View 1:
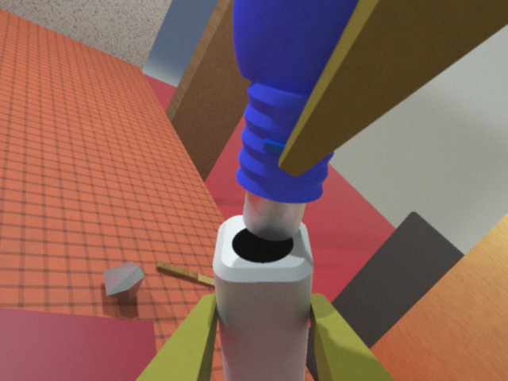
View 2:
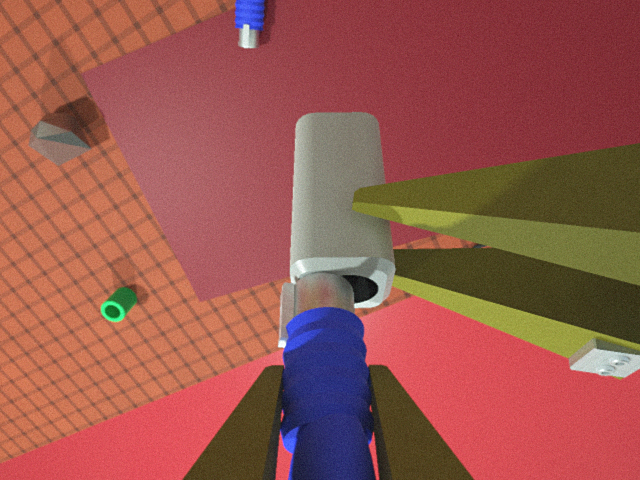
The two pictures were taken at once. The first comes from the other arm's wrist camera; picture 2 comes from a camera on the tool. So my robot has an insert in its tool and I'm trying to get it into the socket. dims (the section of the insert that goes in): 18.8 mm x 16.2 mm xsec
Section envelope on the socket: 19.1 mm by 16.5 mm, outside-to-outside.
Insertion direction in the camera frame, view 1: [0.02, 0.87, 0.50]
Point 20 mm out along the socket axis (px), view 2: [351, 362]
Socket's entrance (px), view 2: [348, 290]

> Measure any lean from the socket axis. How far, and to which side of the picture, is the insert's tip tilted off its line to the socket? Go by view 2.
2° to the left

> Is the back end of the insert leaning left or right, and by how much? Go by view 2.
Right, 2°
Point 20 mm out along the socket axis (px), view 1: [261, 175]
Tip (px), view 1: [270, 222]

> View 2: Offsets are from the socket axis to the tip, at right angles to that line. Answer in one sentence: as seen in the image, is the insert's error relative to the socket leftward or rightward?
Its error is leftward.

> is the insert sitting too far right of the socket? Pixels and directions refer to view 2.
no
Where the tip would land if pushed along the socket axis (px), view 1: [270, 227]

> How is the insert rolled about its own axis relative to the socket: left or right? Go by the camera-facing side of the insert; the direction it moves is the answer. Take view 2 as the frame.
Right

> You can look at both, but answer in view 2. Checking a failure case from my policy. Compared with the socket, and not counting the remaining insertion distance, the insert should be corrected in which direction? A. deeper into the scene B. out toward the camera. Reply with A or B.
A

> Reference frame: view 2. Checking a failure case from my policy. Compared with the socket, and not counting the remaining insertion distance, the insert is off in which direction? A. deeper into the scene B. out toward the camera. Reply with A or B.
B
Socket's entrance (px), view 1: [262, 242]
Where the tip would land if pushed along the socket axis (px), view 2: [322, 286]
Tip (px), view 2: [322, 291]
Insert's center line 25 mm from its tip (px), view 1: [287, 141]
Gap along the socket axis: 1.4 mm

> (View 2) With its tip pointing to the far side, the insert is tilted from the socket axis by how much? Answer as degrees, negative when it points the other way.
9
